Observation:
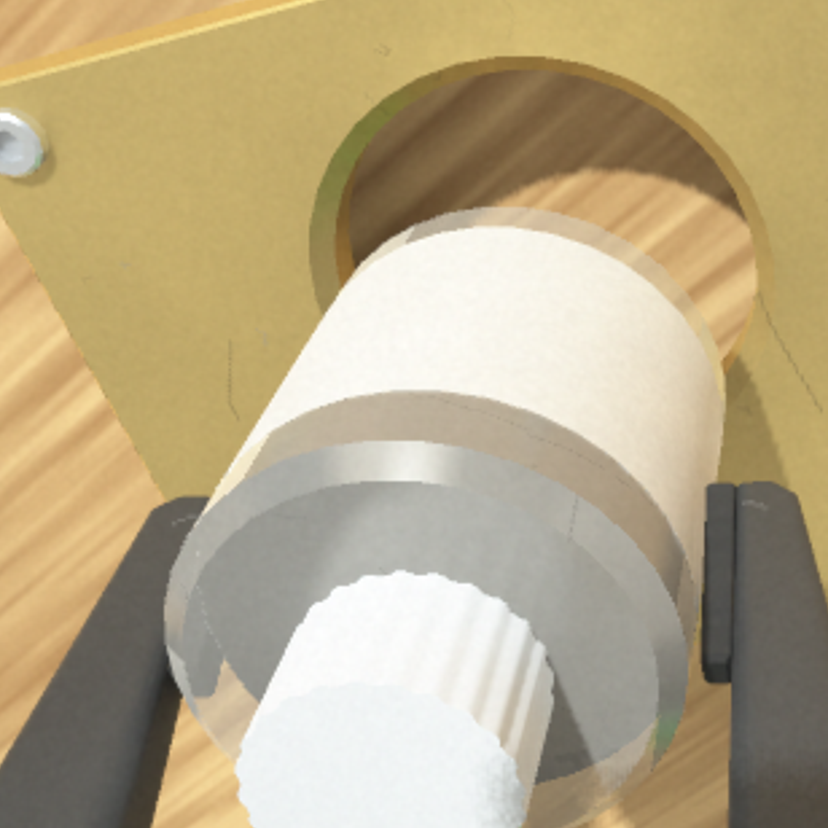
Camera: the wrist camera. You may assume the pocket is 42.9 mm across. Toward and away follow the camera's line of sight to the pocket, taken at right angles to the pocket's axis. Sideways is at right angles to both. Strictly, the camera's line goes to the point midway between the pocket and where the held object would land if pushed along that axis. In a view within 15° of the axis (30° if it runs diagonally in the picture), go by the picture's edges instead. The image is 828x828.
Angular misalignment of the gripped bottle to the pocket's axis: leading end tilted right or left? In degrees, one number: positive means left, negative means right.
0

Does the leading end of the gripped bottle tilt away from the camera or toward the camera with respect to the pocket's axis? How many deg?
0°

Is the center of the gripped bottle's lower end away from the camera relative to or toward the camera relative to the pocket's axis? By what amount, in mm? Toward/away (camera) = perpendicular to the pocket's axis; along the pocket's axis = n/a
Away, 5.7 mm
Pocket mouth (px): (543, 280)
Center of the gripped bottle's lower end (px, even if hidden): (528, 382)
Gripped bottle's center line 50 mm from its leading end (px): (405, 726)
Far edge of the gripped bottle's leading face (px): (478, 518)
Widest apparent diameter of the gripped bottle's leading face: 362 px
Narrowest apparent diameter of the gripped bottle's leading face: 304 px
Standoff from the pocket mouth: 10.2 mm
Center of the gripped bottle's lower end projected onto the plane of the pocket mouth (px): (545, 333)
